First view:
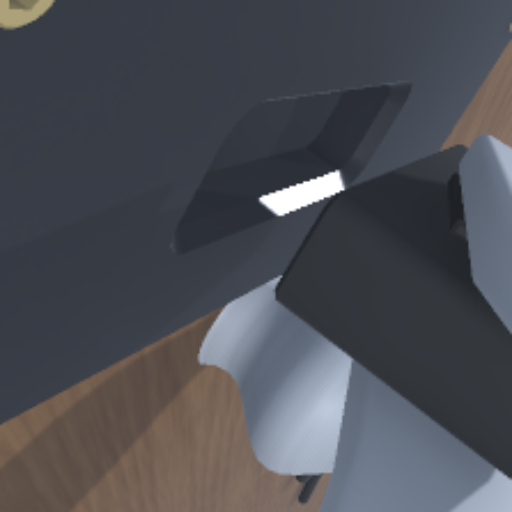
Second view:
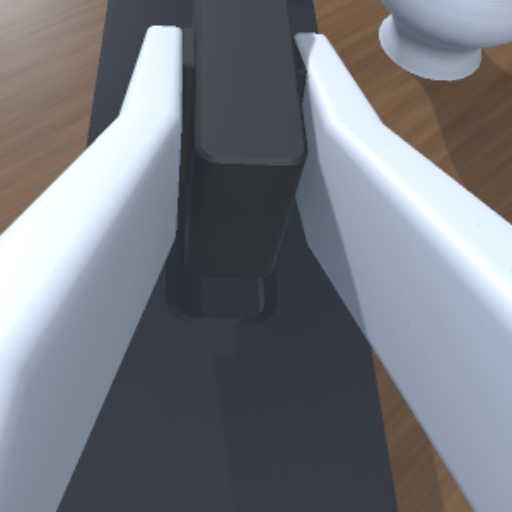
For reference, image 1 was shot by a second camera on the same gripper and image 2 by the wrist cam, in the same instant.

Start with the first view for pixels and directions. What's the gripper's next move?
It's lined up and straight, so guide it straight in.
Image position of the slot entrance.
(312, 154)
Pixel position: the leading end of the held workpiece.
(380, 207)
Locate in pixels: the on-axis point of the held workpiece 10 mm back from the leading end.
(448, 258)
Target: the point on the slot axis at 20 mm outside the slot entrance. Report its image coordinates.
(448, 255)
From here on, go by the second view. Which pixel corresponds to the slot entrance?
(219, 194)
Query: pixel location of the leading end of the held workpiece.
(226, 161)
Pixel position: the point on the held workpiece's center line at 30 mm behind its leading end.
(245, 35)
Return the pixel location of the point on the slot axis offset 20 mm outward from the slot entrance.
(230, 126)
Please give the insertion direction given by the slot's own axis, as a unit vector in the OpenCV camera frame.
[-0.08, 0.67, 0.74]
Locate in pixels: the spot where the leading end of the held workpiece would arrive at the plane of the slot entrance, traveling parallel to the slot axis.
(221, 193)
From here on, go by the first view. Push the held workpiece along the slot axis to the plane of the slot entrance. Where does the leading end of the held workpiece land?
(312, 156)
